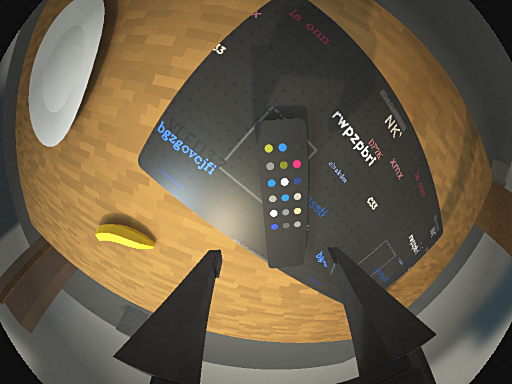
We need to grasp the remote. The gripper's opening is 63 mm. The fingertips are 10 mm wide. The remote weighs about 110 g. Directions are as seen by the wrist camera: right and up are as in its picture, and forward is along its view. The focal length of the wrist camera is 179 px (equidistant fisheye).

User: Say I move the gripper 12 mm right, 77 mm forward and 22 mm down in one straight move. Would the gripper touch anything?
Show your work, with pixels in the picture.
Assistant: Path of the gripper's tip: [274, 255] to [278, 249]
Height above the table: 93 mm to 31 mm
Nothing is in the way.
Answer: No

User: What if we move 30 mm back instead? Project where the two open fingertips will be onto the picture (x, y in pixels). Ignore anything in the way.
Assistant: [209, 277] and [346, 271]

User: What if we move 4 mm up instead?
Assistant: [221, 249] and [325, 246]

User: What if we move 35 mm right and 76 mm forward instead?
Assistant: [270, 229] and [329, 227]
